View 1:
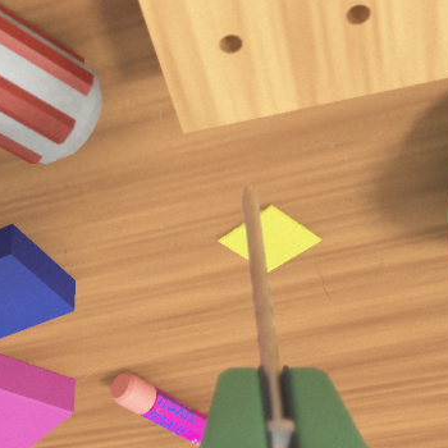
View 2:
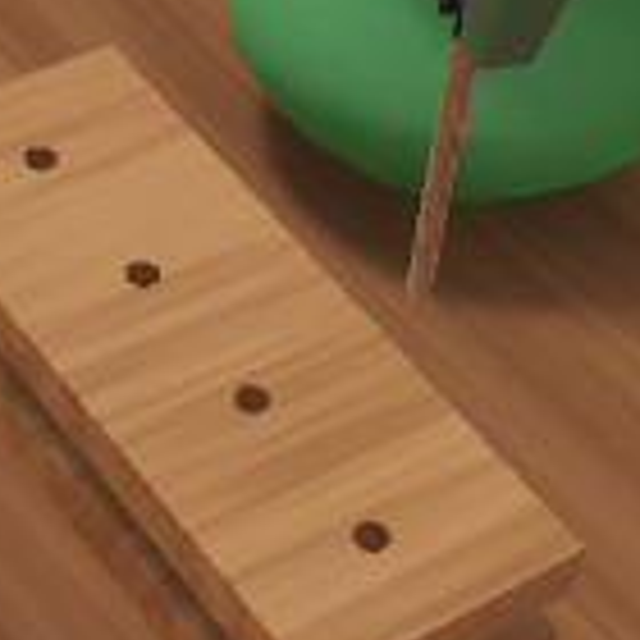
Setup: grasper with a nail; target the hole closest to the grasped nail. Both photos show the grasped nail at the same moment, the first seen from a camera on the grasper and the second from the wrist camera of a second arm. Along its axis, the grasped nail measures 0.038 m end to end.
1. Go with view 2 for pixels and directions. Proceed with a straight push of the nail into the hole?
Yes. It's lined up and straight, so guide it straight in.
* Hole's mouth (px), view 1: (230, 44)
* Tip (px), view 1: (247, 181)
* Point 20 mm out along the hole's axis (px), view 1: (241, 134)
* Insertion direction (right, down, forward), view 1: [0.00, -0.76, 0.65]
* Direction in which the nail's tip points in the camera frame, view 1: [0.00, -0.76, 0.65]
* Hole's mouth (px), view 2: (371, 536)
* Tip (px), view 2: (414, 313)
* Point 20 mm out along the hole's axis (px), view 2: (401, 389)
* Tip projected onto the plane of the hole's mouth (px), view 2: (370, 535)
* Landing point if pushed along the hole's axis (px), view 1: (231, 44)
